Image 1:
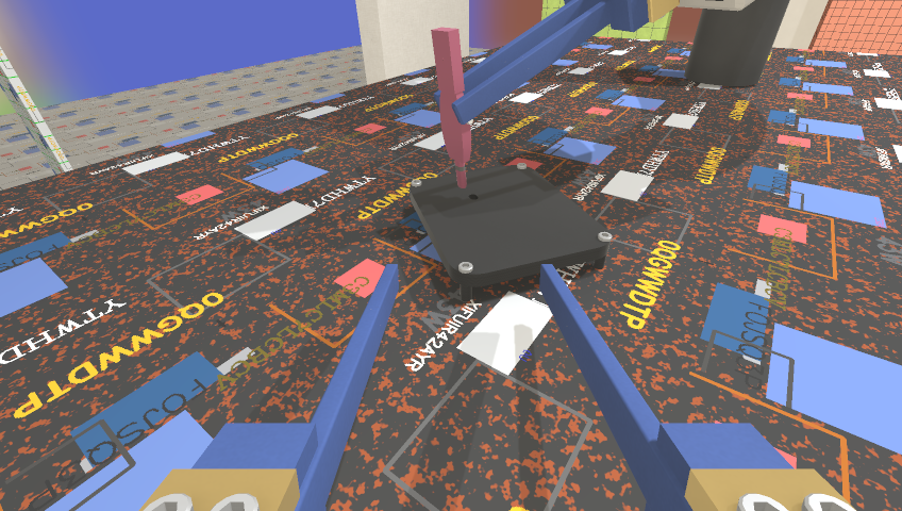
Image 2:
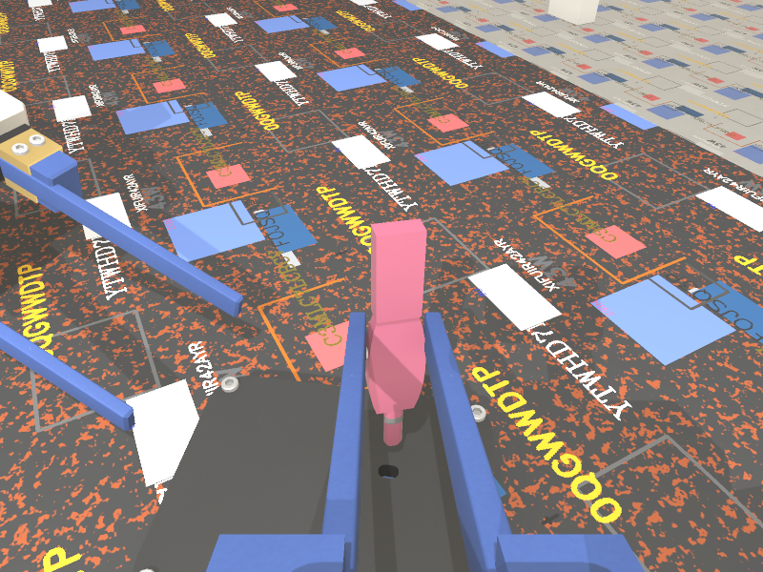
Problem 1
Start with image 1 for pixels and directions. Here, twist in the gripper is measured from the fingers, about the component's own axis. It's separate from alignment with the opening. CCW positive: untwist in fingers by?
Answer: -12.7°
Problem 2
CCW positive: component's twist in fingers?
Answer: +12.7°
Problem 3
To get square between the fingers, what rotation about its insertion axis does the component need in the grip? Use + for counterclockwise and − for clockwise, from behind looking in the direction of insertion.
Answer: -12.7°
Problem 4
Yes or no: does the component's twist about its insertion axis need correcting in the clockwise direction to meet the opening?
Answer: Yes
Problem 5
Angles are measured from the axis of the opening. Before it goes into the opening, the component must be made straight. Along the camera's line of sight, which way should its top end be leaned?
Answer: Away from the camera
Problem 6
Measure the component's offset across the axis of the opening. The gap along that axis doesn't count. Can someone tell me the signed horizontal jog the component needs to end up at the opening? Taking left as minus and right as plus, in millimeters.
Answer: +5.9 mm
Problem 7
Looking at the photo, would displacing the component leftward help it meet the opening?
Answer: No
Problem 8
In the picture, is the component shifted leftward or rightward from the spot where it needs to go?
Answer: It's shifted leftward.
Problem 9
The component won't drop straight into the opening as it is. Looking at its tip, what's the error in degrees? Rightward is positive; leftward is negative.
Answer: +4.9°
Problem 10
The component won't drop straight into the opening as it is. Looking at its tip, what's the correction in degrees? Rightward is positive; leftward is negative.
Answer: -4.9°
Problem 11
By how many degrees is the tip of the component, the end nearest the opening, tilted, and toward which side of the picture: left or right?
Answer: 4.9° to the right
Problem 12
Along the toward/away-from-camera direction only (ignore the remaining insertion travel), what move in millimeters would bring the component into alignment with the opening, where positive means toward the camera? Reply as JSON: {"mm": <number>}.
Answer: {"mm": -1.6}
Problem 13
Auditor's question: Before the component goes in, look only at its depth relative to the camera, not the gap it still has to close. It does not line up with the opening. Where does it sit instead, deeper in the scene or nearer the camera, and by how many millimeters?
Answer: Nearer the camera, 1.6 mm
